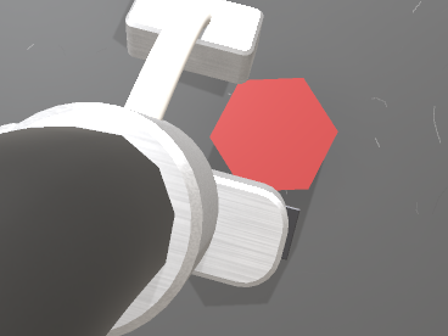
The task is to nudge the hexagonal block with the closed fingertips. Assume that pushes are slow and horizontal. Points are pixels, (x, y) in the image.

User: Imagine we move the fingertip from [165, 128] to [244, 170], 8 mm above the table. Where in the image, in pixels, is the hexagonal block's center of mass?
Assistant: [273, 135]

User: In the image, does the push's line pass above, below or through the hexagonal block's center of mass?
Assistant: Below it

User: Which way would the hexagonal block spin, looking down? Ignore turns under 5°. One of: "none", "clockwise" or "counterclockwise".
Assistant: counterclockwise
